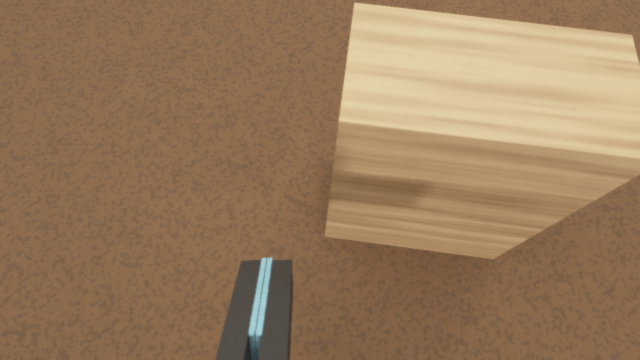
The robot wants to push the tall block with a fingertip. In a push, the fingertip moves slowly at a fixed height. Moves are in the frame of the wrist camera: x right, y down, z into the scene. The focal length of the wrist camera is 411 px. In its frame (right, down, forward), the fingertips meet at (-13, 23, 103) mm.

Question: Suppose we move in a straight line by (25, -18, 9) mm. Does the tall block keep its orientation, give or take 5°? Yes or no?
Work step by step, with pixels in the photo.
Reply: The push goes from (268, 273) to (364, 200).
In the photo, it goes mostly right.
The center of mass is at (440, 160). Projected to the push's height, it's at (430, 175).
The push's line passes above the center of mass.
Pushing right, above the center of mass, turns it clockwise.
Answer: No

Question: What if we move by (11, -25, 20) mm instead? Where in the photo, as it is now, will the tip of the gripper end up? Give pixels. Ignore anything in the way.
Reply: (312, 174)
